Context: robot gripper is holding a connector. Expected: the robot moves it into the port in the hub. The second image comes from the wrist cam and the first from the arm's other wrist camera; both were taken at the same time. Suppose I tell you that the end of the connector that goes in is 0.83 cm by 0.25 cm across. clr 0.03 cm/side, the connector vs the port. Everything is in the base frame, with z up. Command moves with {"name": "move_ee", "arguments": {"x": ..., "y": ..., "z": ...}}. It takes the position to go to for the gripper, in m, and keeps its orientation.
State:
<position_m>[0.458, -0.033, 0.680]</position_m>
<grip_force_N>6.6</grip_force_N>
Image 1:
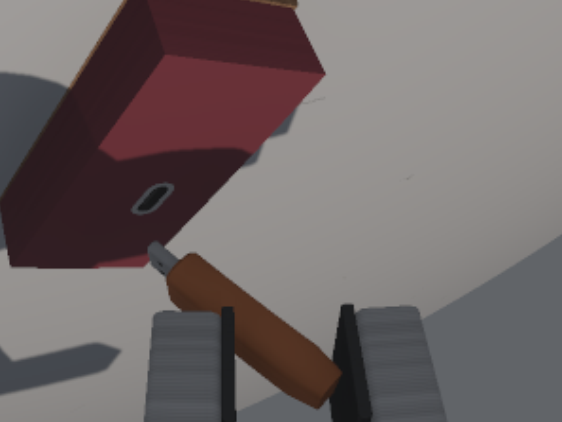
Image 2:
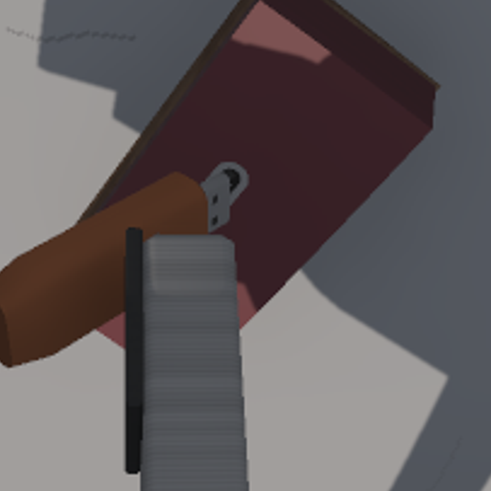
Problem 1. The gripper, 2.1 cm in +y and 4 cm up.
{"name": "move_ee", "arguments": {"x": 0.458, "y": -0.012, "z": 0.720}}
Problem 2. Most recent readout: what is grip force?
6.6 N
